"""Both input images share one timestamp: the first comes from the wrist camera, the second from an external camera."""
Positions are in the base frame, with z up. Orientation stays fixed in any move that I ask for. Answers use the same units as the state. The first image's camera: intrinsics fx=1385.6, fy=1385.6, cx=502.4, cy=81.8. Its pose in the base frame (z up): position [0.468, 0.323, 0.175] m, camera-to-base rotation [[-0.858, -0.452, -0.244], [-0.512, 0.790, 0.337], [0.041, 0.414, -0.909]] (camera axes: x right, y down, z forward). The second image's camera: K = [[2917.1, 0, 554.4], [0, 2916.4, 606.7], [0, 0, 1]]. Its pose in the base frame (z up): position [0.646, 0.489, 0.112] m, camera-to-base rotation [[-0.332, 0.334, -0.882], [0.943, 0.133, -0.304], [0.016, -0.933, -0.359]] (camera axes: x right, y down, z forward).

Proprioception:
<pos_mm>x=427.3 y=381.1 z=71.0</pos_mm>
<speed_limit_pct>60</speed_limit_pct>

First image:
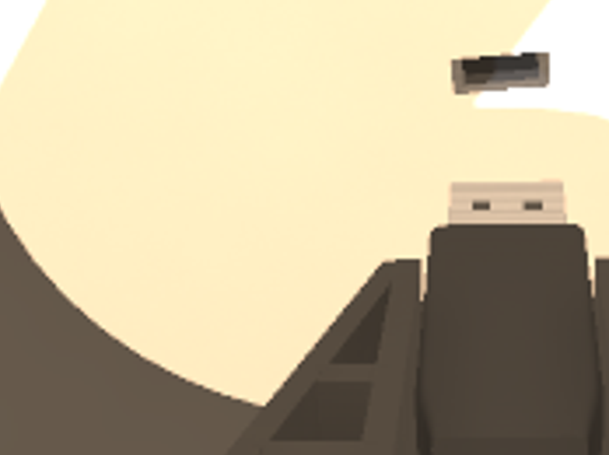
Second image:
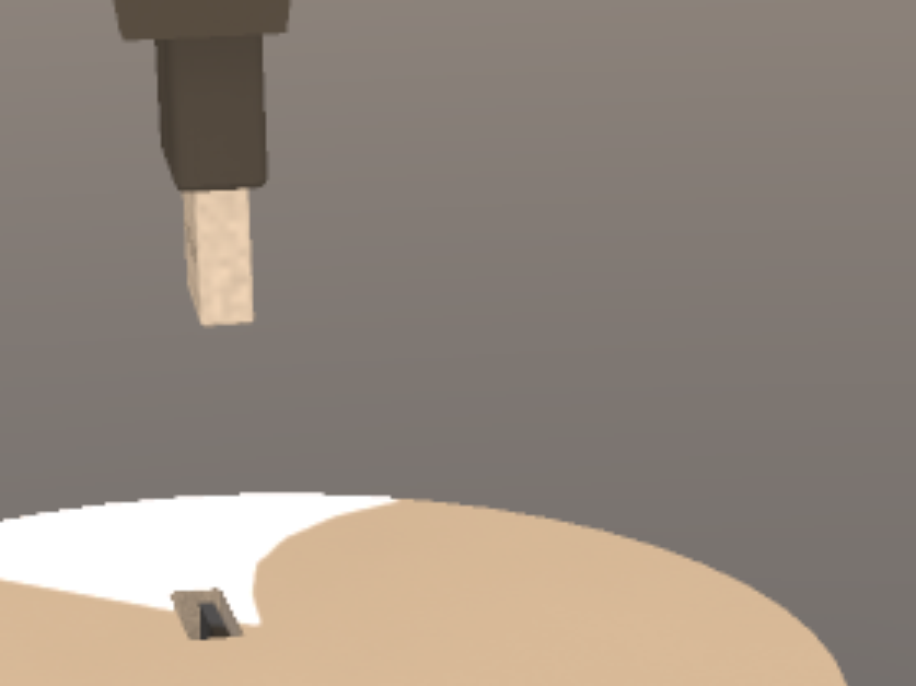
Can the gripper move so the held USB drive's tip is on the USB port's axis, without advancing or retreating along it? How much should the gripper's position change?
x=0.6 y=-2.0 z=0.0
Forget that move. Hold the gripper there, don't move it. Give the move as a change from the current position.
x=0.0 y=0.0 z=0.0
